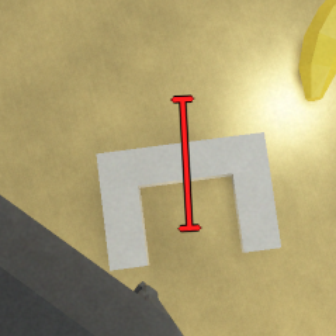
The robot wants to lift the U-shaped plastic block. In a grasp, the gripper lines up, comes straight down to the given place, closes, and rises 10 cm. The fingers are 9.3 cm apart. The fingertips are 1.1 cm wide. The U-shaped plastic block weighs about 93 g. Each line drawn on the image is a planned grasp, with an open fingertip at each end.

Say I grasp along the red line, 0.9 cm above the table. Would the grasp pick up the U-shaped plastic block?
Yes.
